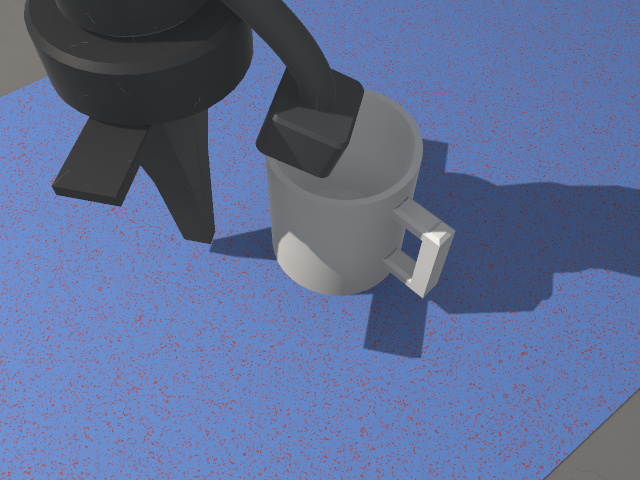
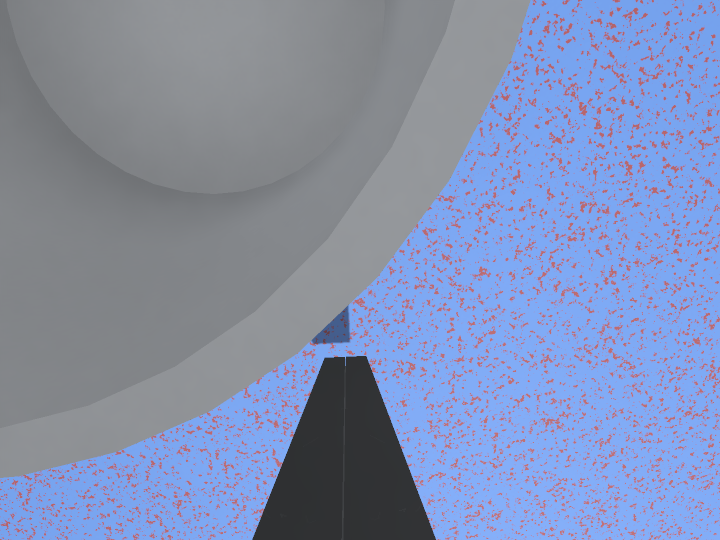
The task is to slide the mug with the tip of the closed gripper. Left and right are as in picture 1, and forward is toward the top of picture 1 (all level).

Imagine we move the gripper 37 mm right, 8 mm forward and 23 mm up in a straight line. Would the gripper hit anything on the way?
Yes
